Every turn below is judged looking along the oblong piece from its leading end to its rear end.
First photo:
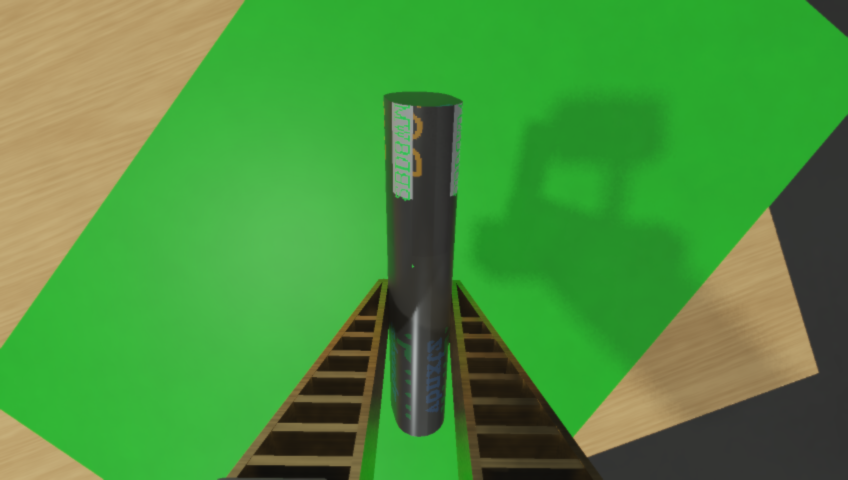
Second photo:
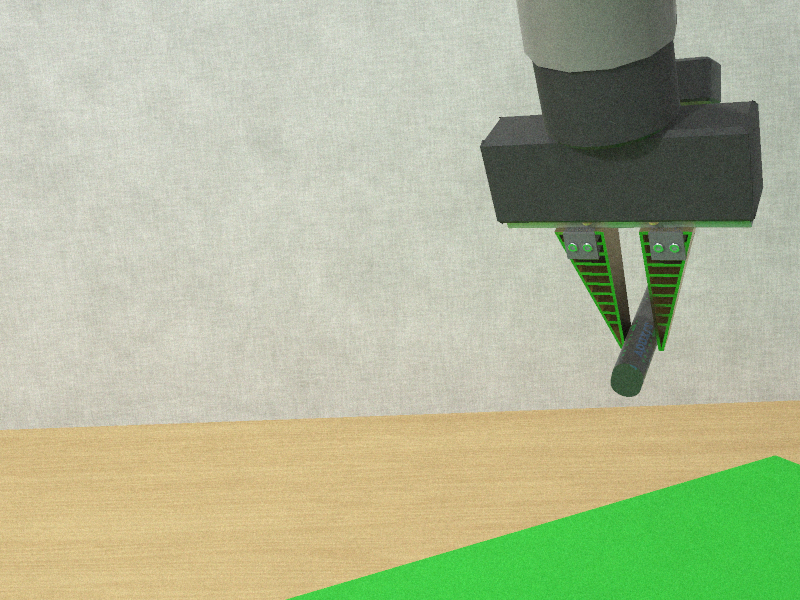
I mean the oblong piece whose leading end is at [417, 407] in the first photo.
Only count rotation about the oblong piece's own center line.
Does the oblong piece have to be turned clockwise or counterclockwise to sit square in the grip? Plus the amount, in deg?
Counterclockwise, 17°
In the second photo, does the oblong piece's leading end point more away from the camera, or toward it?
Toward
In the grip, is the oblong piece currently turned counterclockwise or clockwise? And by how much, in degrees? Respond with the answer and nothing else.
Clockwise, 17°
